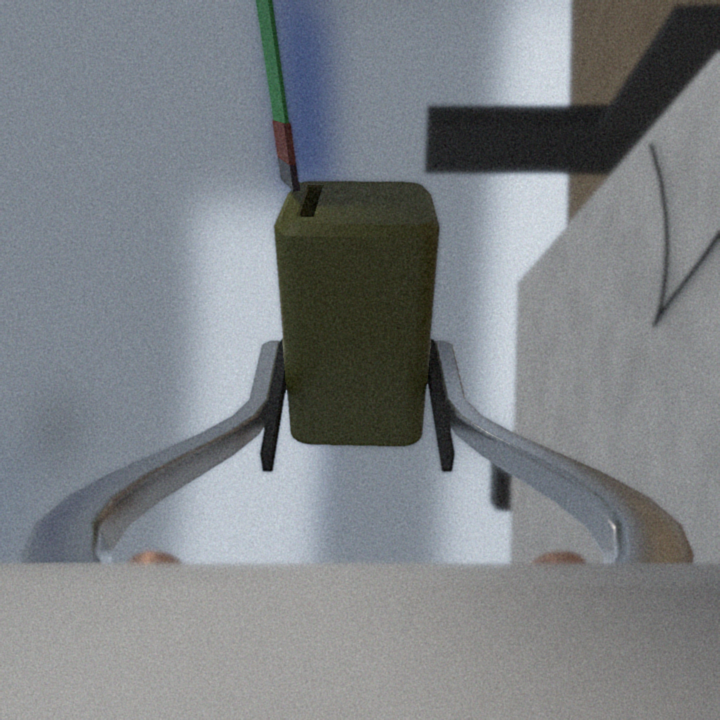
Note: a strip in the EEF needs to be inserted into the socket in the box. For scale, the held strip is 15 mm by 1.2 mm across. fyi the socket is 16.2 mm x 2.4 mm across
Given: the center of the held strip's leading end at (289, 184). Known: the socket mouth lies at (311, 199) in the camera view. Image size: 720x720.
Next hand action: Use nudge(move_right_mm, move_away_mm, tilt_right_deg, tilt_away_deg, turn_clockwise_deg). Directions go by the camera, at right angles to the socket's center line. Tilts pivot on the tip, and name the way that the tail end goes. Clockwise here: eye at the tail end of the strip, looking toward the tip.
nudge(3.4, -4.6, 5, -7, 17)
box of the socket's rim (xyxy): [298, 185, 322, 216]
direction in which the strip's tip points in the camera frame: [0.09, 0.89, 0.44]
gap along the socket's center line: 1.2 mm
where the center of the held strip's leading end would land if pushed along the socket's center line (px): (290, 192)
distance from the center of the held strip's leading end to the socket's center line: 5.7 mm
